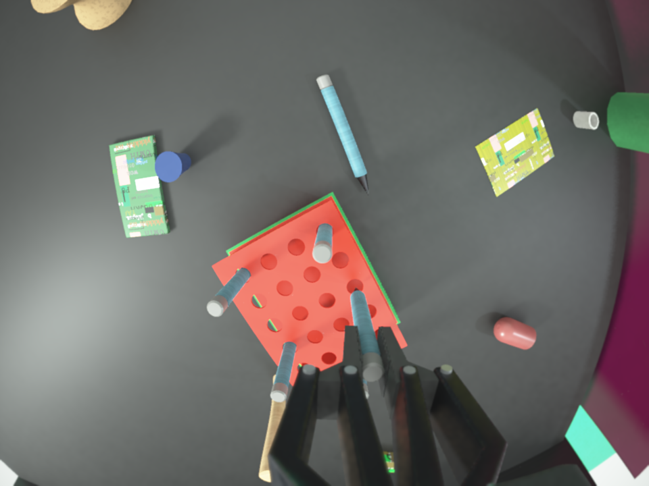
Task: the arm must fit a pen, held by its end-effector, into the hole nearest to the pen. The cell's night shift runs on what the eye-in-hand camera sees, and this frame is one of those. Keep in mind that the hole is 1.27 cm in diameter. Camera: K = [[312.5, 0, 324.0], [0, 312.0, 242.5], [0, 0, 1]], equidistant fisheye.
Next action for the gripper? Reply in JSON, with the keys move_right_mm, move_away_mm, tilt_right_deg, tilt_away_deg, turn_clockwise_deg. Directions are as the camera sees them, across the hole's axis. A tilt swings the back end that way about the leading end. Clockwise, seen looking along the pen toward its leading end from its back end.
{"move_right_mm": -0.4, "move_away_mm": 0.7, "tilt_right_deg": 0, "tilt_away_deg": 0, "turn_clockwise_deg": 0}

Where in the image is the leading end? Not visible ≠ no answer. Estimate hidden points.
[355, 288]

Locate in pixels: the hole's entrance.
[355, 286]

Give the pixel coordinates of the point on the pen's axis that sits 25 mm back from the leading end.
[358, 301]

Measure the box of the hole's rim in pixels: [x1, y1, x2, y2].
[346, 278, 363, 294]

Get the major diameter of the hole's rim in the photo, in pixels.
17

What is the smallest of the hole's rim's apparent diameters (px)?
16

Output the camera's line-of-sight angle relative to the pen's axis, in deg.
21

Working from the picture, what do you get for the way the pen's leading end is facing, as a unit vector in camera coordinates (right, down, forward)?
[0.02, -0.22, 0.98]

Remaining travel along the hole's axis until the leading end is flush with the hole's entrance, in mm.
4 mm

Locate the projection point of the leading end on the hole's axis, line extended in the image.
[355, 288]

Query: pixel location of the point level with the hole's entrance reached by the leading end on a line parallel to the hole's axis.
[355, 285]

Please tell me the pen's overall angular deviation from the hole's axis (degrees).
0
